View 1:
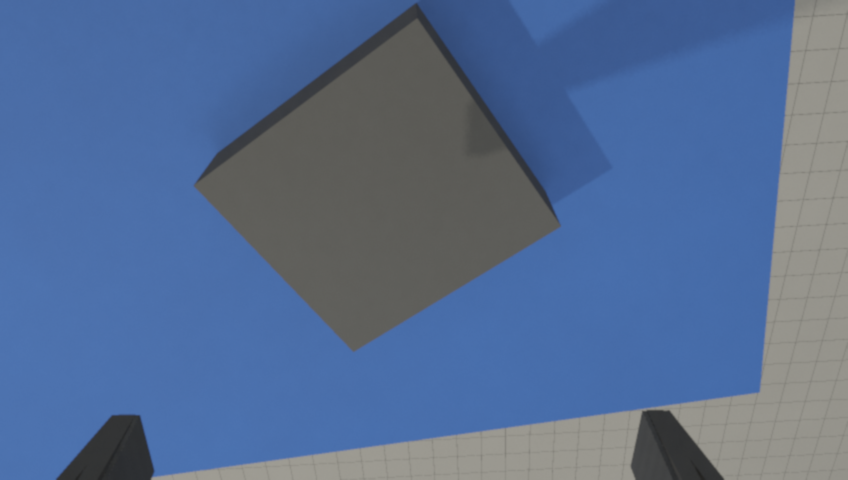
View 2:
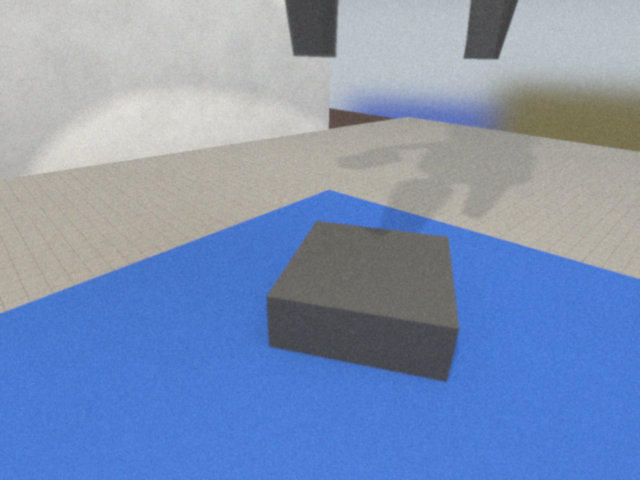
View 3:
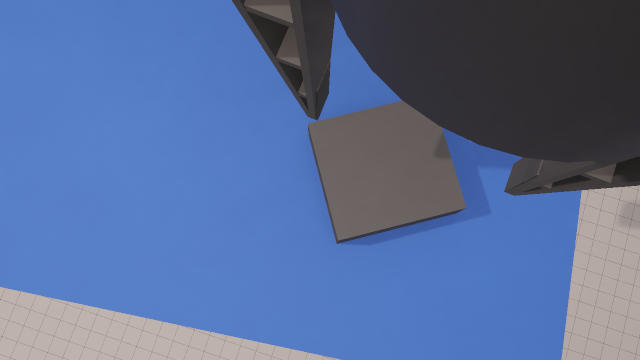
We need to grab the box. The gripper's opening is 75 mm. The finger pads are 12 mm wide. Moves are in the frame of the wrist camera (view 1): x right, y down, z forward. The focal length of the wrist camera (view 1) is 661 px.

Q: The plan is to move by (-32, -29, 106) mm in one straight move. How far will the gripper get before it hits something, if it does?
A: About 79 mm

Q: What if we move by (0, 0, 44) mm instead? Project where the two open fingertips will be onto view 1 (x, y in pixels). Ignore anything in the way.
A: (231, 381) and (572, 379)

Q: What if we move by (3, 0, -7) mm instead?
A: (151, 457) and (672, 452)
